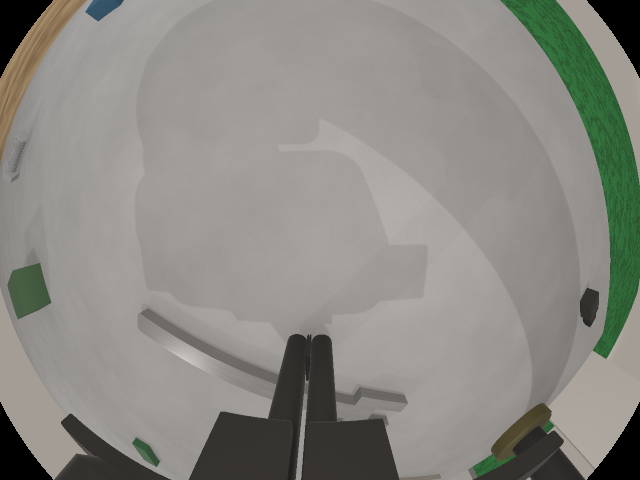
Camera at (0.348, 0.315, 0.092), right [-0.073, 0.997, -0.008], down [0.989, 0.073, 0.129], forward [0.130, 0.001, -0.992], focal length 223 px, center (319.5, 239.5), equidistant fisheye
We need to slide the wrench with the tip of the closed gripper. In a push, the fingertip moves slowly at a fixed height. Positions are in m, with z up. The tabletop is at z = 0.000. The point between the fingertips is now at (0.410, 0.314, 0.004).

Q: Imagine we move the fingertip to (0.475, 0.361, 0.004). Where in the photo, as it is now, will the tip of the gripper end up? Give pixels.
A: (377, 425)

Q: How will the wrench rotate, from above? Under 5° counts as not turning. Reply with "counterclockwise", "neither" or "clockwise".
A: clockwise

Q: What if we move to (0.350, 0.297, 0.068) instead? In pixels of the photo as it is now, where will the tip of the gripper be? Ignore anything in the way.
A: (173, 222)

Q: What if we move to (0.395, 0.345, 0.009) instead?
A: (382, 328)

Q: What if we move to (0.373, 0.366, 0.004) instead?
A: (430, 278)

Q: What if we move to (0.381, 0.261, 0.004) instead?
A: (199, 278)
